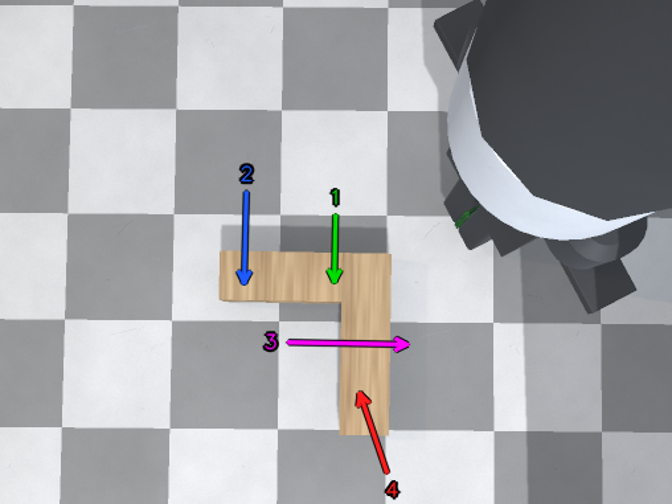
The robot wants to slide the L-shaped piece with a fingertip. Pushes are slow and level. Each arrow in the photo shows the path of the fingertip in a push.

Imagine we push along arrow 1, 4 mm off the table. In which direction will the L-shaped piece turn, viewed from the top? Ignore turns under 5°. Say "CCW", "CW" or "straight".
straight
